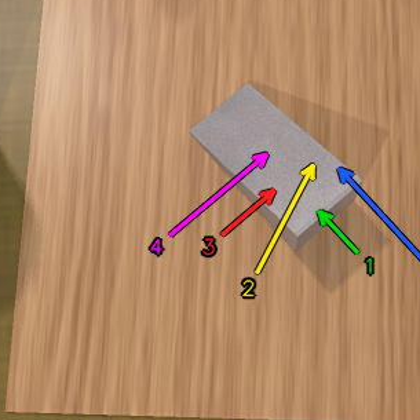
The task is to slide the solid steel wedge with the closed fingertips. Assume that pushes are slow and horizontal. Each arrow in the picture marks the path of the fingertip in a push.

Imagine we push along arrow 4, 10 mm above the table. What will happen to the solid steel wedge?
It slides, and turns clockwise by about 25° (seen from above).
